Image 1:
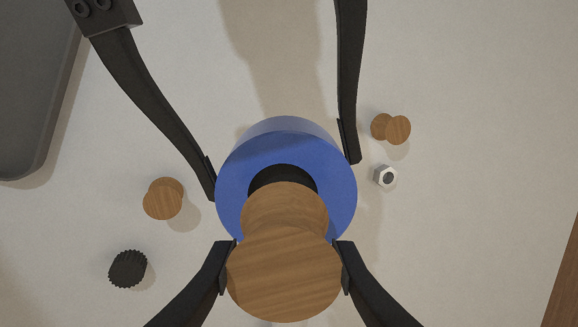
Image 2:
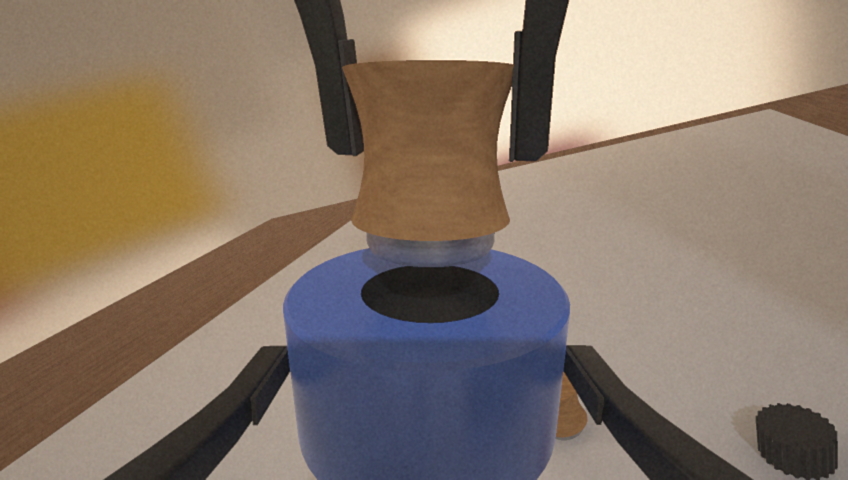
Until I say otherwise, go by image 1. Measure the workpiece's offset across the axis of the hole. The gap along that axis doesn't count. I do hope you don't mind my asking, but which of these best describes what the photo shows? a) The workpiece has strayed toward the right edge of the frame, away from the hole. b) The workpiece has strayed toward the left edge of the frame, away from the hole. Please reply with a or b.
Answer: a
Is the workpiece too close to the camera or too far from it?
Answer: Too far
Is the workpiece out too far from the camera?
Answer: Yes
